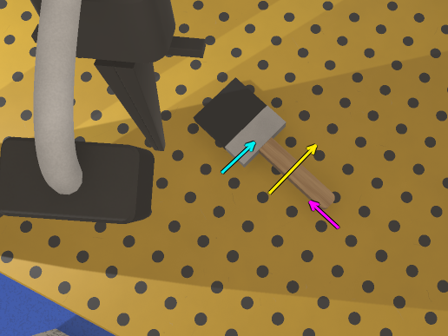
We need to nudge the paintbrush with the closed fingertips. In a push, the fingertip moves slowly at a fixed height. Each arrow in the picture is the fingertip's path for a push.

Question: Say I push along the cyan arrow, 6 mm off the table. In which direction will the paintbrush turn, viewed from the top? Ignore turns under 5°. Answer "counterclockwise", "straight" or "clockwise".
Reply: straight
